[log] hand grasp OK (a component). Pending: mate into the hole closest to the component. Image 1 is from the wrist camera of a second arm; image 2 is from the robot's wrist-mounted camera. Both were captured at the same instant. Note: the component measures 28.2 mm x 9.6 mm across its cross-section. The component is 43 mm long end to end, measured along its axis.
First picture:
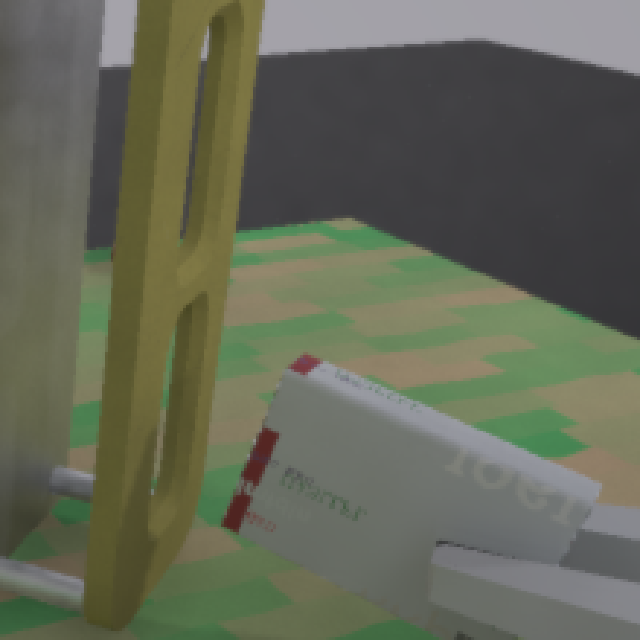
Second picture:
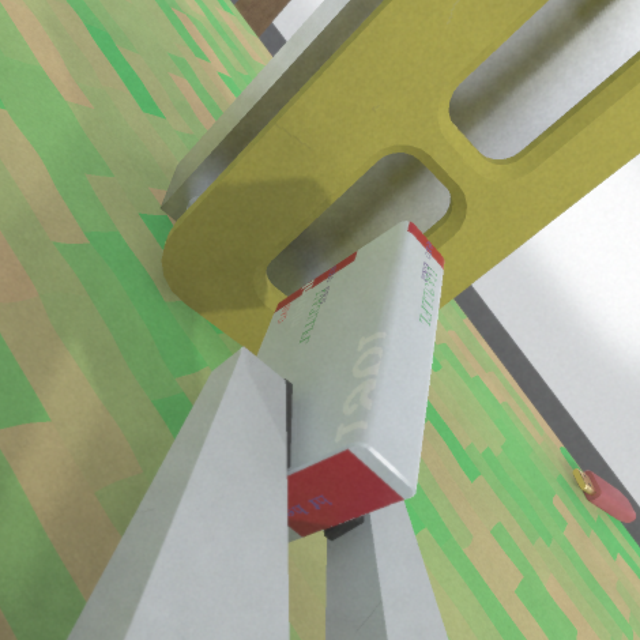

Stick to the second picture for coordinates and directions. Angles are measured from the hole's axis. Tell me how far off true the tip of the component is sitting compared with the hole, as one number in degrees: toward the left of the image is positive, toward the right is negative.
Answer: -13°

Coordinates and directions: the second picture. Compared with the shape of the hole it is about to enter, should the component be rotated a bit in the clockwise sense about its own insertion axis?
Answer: No

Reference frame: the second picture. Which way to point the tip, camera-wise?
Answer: Away from the camera.

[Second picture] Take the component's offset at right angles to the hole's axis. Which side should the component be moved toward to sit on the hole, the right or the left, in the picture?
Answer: right

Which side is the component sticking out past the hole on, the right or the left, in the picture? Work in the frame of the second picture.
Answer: left

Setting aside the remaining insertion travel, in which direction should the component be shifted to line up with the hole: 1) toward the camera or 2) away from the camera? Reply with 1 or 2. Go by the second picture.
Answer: 2

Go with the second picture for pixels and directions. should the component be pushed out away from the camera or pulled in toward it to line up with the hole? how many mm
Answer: pushed out away from the camera, 1 mm
